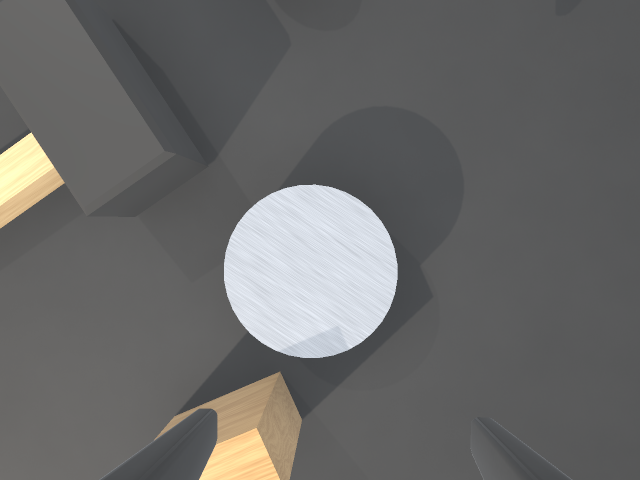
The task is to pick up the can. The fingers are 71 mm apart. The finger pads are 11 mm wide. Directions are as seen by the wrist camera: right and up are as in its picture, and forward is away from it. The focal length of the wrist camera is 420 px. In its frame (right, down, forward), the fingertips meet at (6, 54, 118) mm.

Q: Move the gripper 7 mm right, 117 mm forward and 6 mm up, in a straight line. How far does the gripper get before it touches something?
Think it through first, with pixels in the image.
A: Path of the gripper's tip: (341, 430) to (342, 325)
Height above the table: 123 mm to 5 mm
After 88 mm, a finger hits the can at (262, 330).
Answer: About 88 mm

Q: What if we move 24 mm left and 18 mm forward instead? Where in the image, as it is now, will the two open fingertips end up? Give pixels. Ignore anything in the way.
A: (156, 402) and (373, 408)

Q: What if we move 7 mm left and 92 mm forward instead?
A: (248, 345) and (390, 348)

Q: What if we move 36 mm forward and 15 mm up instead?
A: (241, 342) and (435, 347)

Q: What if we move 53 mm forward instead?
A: (249, 369) and (424, 373)

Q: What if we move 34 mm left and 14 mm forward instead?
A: (120, 406) and (344, 414)
